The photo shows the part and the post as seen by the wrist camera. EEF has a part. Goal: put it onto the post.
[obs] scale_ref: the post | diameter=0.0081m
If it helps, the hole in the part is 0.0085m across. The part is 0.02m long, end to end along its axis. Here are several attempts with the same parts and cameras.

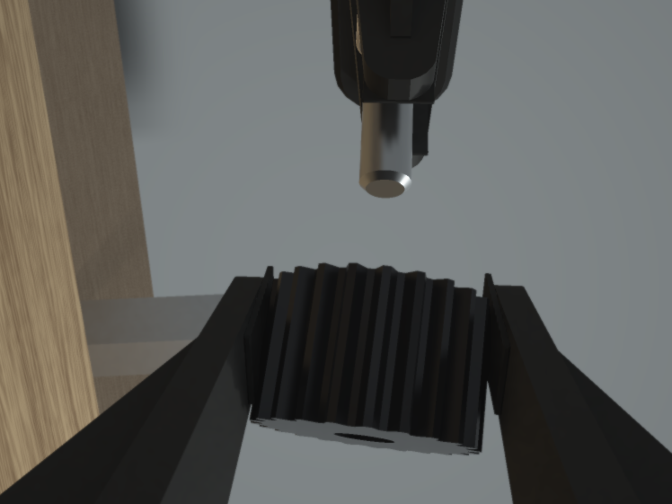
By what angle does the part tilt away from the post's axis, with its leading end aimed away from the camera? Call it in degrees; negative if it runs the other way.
-4
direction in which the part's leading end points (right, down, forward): [0.14, -0.95, 0.28]

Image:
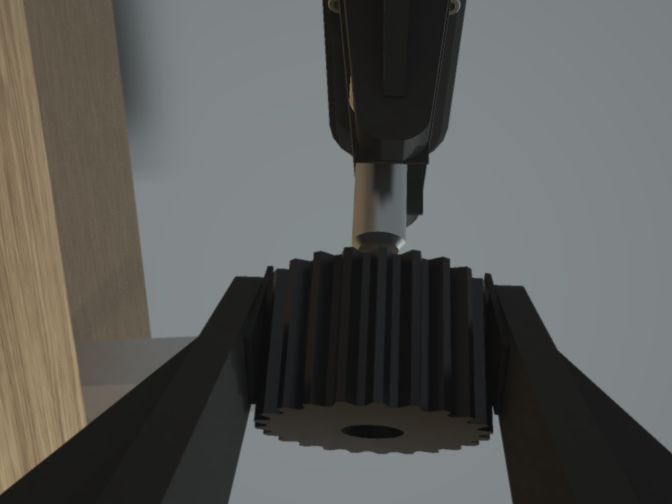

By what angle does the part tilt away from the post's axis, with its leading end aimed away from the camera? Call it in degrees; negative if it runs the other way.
0
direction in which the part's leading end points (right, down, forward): [0.05, -0.92, 0.40]

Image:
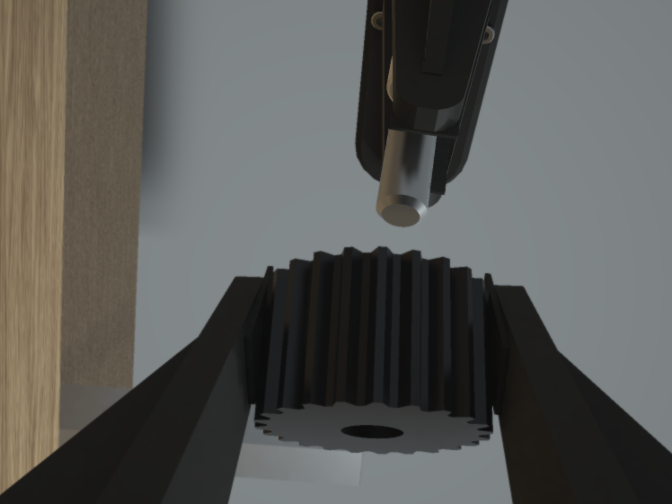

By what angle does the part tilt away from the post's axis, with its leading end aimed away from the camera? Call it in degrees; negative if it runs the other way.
-7
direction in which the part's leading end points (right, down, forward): [0.05, -0.92, 0.40]

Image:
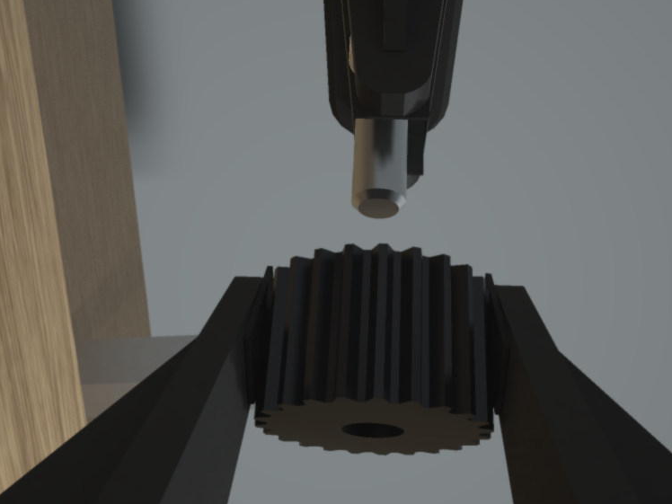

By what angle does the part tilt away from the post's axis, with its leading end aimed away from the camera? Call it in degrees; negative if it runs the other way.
1
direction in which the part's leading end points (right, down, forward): [0.05, -0.91, 0.42]

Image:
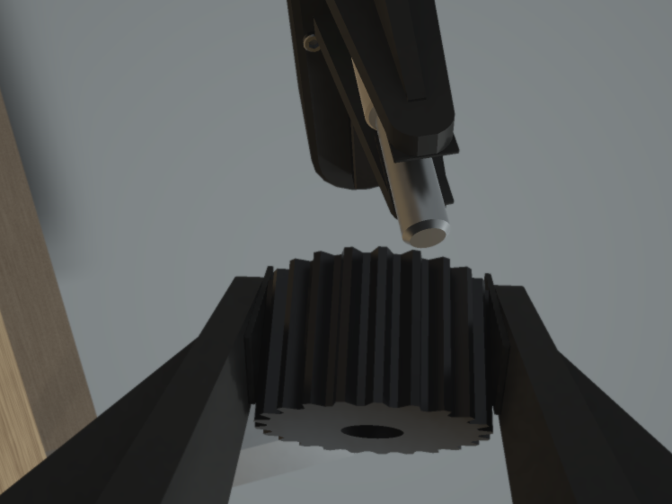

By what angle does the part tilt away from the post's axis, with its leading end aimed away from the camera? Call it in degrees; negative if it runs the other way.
-2
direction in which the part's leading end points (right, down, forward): [0.05, -0.92, 0.40]

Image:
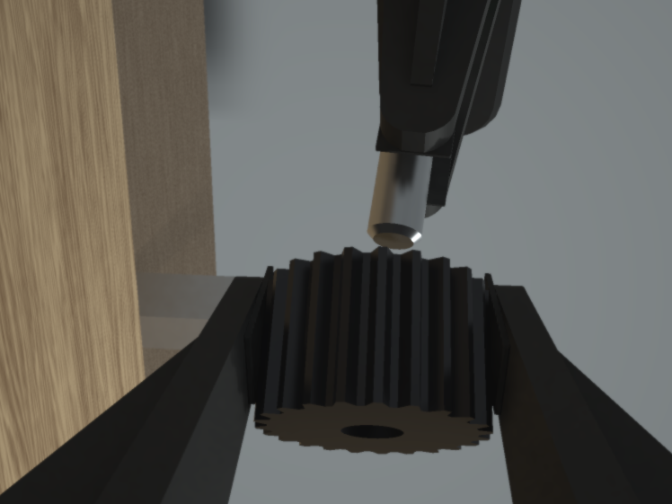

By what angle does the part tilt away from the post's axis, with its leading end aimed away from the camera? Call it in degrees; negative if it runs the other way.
4
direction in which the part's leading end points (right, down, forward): [0.05, -0.92, 0.40]

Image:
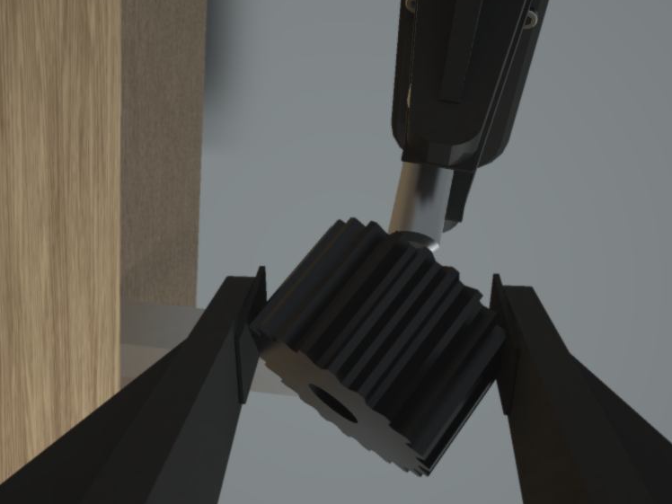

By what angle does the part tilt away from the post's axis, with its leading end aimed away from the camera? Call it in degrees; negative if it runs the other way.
-1
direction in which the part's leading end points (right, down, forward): [0.60, -0.74, 0.30]

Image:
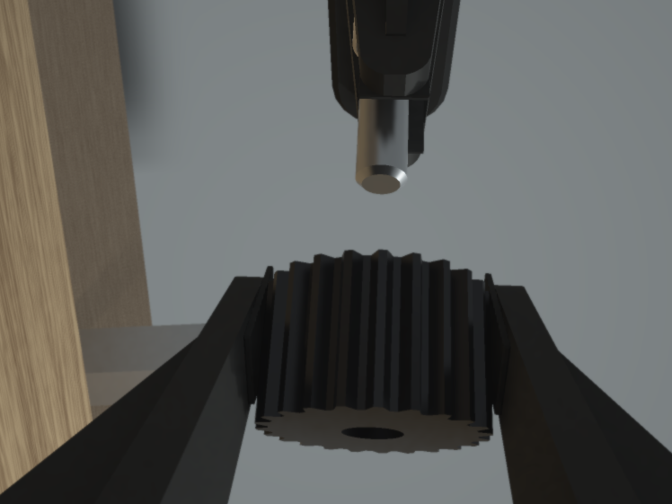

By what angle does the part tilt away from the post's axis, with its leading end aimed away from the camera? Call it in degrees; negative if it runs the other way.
0
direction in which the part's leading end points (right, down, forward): [0.05, -0.92, 0.38]
